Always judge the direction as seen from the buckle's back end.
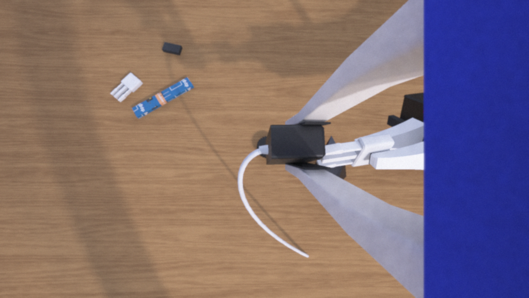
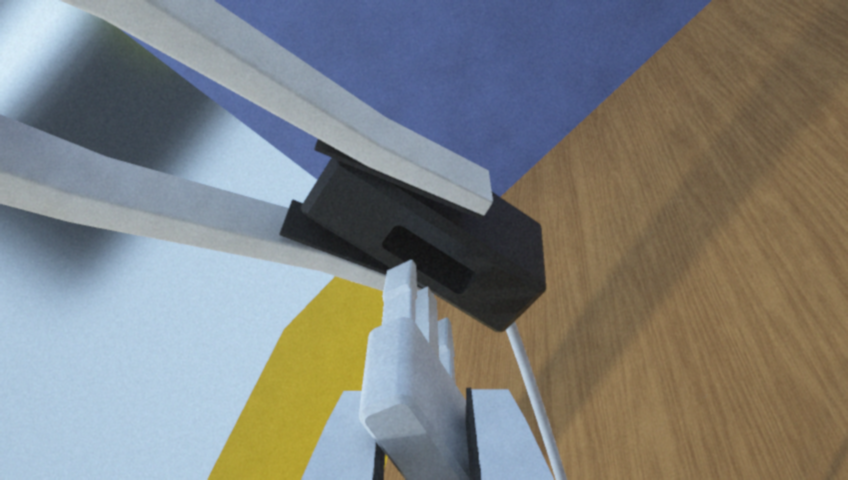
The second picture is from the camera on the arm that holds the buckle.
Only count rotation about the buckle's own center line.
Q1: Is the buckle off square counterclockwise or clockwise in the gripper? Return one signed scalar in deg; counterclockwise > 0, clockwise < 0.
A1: +27
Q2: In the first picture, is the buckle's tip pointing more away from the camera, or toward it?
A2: toward
